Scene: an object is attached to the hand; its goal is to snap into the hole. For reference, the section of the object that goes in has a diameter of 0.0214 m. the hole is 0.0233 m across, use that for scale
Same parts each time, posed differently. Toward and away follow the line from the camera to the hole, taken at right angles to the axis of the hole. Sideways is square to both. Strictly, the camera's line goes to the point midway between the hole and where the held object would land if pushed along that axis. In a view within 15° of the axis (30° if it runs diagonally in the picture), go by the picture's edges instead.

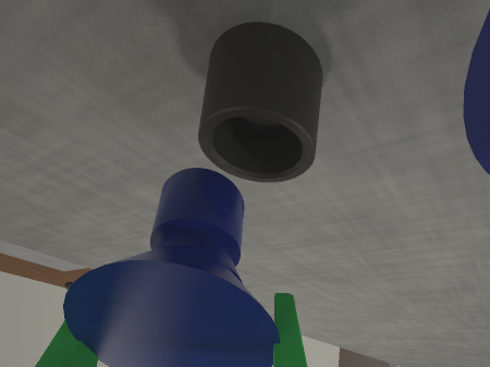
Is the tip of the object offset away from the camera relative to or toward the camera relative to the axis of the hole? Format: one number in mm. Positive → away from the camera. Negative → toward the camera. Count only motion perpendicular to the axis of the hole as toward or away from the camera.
6.9
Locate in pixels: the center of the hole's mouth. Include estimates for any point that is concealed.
(257, 151)
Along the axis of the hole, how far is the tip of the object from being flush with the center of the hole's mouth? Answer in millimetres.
12.7 mm

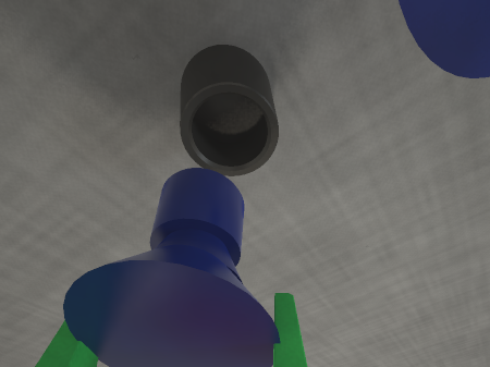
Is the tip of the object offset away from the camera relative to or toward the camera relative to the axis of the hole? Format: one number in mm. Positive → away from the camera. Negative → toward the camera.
-0.1
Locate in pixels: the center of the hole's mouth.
(230, 135)
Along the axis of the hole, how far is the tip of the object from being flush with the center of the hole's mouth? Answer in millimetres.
28.9 mm

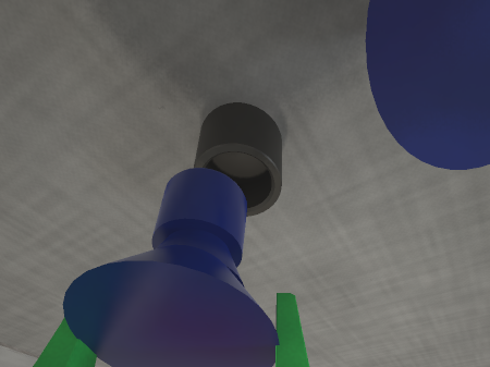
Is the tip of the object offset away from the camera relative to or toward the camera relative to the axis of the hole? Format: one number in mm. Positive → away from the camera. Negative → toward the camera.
-15.1
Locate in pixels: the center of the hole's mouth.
(237, 184)
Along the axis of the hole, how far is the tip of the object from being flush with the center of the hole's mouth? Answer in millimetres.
25.9 mm

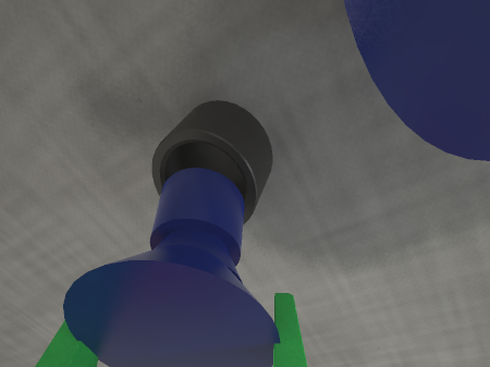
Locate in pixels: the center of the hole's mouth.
(204, 187)
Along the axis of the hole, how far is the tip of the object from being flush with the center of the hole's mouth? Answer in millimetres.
6.6 mm

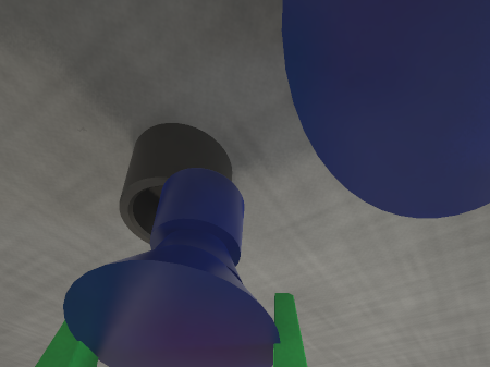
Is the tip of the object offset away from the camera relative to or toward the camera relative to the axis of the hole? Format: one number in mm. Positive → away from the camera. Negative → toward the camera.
-11.3
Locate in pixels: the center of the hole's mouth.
(175, 221)
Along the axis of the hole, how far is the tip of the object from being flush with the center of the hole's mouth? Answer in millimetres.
1.0 mm

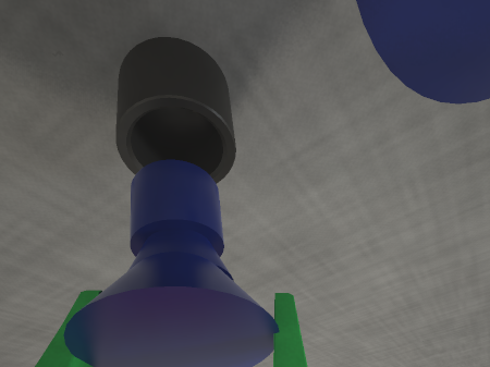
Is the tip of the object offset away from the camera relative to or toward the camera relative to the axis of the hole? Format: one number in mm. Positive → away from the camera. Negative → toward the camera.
2.2
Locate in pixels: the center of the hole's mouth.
(178, 151)
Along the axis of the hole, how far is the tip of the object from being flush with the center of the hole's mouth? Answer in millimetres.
11.4 mm

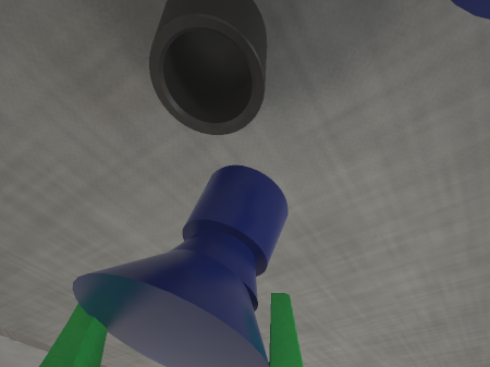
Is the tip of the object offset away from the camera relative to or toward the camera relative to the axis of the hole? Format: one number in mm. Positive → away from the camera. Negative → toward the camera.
9.0
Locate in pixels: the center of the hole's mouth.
(208, 83)
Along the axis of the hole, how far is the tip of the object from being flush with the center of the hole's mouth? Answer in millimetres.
29.2 mm

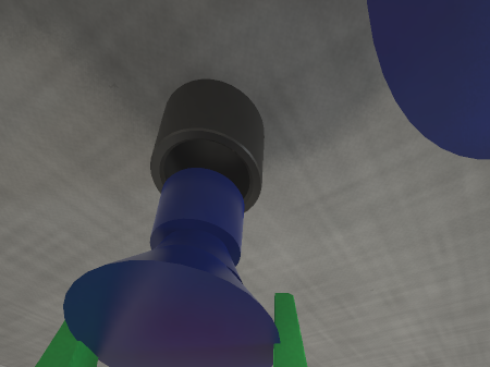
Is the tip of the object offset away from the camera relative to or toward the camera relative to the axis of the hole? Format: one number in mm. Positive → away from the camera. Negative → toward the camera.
0.0
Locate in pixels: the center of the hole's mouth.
(207, 181)
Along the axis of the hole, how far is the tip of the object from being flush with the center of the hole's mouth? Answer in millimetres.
7.6 mm
